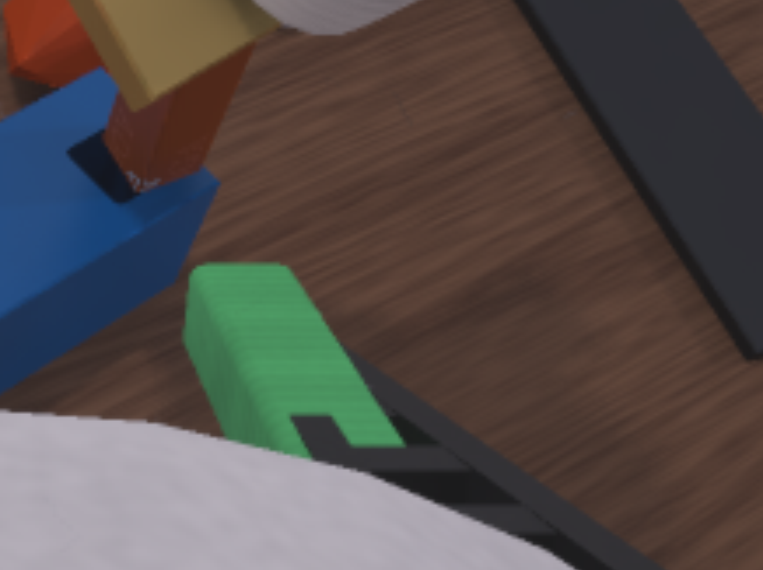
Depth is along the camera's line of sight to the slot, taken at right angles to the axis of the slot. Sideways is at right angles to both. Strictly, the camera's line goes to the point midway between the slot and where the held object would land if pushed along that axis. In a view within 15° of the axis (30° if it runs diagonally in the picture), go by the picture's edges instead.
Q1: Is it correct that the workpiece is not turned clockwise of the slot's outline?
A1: No
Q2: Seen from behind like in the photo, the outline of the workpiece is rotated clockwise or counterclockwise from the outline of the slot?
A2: clockwise
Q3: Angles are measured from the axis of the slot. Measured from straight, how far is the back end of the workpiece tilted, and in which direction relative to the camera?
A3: 5°, toward the camera
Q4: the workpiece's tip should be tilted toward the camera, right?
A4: yes
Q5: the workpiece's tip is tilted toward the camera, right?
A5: no
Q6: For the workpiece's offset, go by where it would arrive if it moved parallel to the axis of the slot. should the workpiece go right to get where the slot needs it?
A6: no
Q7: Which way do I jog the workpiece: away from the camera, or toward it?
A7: toward
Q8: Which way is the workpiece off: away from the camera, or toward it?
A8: away
